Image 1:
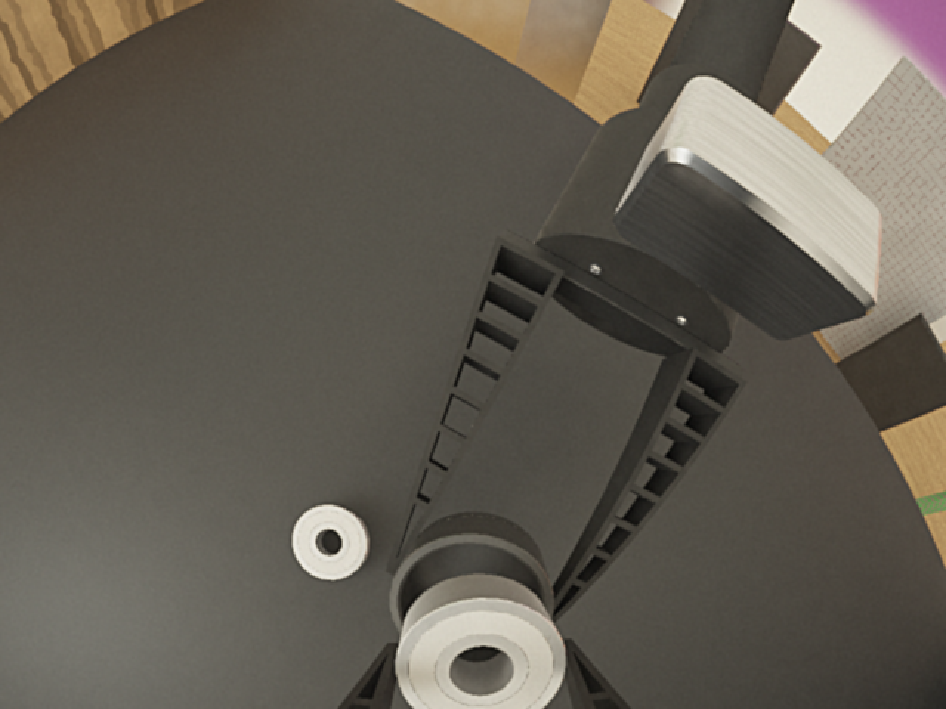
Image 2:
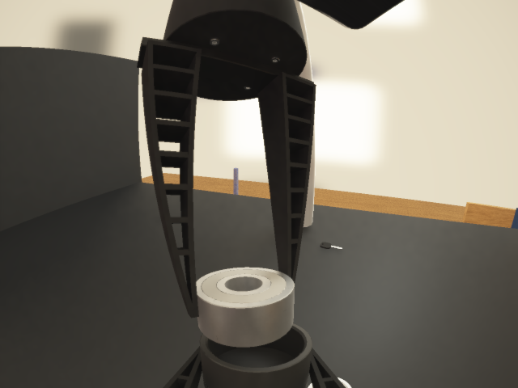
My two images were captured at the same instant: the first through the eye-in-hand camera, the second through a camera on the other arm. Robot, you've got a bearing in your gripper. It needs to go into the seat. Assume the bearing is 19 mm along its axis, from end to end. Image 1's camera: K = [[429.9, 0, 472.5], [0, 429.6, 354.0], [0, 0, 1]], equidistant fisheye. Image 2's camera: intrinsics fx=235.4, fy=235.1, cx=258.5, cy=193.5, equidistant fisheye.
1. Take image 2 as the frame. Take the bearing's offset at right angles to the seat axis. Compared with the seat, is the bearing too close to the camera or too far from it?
Too far

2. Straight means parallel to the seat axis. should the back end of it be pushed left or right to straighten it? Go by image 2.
right

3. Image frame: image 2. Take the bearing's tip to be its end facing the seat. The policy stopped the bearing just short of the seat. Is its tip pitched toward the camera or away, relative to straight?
Its tip is pitched away from the camera.

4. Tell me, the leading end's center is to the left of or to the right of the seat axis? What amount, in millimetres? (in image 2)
left, 4.9 mm

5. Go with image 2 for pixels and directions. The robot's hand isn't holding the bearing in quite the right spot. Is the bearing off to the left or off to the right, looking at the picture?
It's off to the left.
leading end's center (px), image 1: [477, 639]
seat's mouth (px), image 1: [471, 609]
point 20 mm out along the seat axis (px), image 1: [467, 642]
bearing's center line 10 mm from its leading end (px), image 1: [479, 655]
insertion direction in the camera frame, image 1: [0.04, 0.08, 1.00]
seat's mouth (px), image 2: [256, 338]
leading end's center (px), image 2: [245, 318]
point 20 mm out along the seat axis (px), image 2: [256, 300]
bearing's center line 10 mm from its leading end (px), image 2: [244, 300]
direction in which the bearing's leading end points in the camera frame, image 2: [0.03, 1.00, 0.03]
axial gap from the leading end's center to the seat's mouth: 8.8 mm
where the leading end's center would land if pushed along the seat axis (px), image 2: [245, 334]
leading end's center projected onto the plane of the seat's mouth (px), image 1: [478, 625]

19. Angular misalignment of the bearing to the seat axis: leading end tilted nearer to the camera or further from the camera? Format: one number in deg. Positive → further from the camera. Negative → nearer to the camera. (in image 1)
4.9

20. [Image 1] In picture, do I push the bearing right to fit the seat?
No

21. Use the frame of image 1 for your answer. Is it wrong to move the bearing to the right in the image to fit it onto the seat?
Yes

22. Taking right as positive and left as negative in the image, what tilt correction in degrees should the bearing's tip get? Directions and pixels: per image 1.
5.1°

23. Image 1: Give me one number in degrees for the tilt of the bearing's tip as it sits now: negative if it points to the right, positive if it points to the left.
+5.1°
